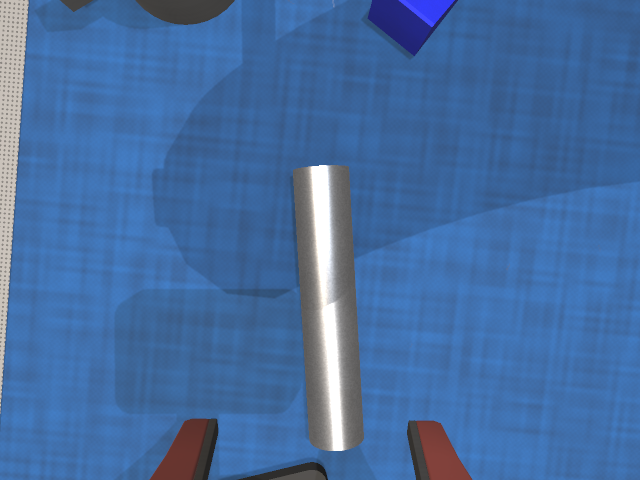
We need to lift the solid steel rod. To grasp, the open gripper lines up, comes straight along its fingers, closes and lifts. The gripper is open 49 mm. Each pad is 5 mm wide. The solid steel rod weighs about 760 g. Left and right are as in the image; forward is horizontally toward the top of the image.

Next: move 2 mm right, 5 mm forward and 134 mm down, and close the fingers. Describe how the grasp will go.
It's held firmly, and lifts cleanly.

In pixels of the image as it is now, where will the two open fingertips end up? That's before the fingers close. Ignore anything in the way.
[272, 307] and [362, 308]
